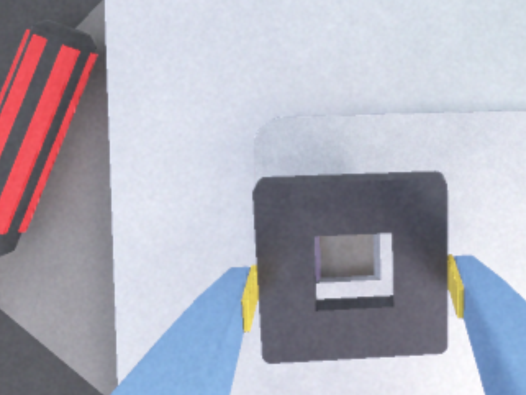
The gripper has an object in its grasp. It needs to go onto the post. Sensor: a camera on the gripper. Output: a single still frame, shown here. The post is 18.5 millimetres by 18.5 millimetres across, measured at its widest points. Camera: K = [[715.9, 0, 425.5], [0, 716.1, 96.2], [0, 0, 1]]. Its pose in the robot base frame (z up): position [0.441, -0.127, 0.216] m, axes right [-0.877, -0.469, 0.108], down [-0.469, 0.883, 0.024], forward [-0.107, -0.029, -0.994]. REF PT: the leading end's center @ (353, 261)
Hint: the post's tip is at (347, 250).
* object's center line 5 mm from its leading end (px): (353, 269)
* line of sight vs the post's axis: 13°
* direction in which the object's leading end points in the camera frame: [-0.09, -0.19, 0.98]
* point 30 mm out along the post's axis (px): (346, 280)
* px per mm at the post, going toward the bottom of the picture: 3.6
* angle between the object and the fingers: 2°
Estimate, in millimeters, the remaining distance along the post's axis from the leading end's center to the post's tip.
Can't tell exactly when looking along the axis: roughly 0 to 17 mm. A side view would settle it.
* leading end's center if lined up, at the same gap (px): (346, 261)
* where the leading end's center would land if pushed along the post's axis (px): (353, 250)
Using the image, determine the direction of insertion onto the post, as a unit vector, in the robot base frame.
[0.00, 0.00, -1.00]
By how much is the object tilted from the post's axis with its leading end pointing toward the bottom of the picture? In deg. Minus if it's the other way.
-9
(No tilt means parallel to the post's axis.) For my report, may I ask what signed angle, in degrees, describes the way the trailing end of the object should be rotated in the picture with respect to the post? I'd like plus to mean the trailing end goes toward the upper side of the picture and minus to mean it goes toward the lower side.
+9°
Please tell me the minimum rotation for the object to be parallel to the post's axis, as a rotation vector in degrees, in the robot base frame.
[9, 4, 0]
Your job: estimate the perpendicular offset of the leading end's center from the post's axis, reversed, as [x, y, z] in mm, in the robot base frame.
[1.6, 0.8, 0.0]
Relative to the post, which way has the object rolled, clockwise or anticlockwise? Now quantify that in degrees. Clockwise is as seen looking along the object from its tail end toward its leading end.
0°
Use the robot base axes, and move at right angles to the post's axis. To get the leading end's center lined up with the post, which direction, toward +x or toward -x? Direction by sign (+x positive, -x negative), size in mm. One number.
+1.6
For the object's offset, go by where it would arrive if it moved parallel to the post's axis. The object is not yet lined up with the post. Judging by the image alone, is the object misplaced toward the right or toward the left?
Toward the right
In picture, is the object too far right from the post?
Yes
